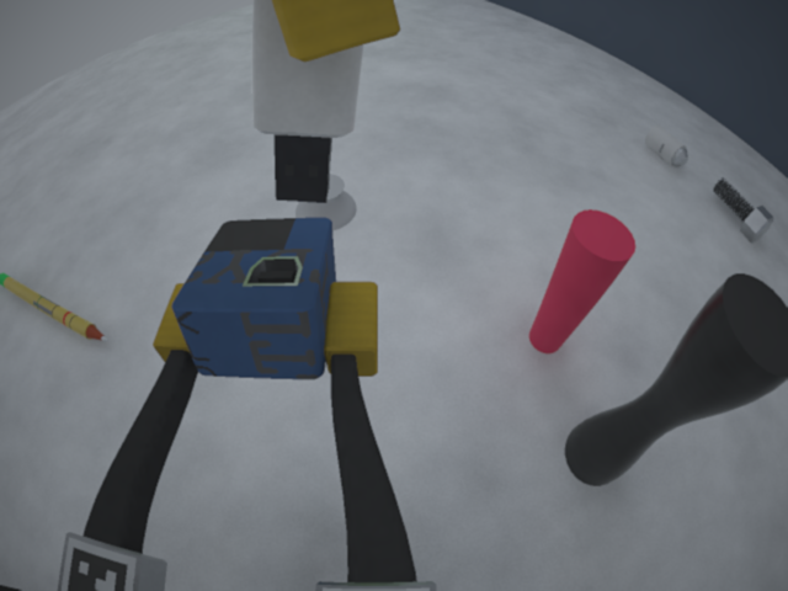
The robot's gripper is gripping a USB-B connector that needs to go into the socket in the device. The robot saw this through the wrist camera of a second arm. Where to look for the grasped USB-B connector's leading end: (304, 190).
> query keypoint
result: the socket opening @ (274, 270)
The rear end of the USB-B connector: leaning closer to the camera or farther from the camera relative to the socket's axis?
Closer
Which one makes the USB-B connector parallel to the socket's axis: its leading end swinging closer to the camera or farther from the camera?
Closer
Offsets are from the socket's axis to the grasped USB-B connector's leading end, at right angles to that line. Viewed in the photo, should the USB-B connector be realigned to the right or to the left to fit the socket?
Left
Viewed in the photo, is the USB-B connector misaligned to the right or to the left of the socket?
Right
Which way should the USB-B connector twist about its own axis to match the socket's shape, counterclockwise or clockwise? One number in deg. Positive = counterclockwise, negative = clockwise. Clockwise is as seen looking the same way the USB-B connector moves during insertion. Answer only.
-2
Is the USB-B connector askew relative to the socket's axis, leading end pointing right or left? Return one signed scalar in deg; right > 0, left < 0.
-5
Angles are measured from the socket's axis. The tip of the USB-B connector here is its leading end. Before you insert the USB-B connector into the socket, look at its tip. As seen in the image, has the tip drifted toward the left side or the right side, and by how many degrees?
The left side, 5 degrees
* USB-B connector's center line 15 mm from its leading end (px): (306, 102)
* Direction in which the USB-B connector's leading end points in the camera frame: [-0.14, 0.68, 0.72]
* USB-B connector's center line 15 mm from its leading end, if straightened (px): (297, 98)
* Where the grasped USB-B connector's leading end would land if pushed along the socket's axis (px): (312, 269)
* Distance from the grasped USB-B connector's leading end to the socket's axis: 7.0 mm
